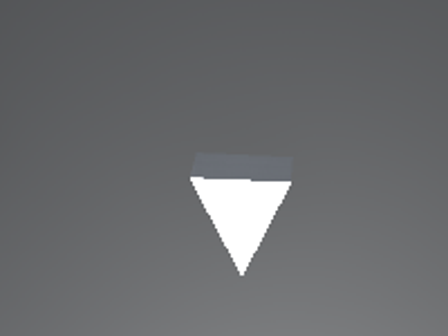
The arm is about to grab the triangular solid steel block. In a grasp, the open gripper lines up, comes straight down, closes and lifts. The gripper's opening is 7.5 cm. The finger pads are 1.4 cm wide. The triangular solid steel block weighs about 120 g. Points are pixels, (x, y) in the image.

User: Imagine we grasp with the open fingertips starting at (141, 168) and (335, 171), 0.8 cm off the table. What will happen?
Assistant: It's held firmly, and lifts cleanly.
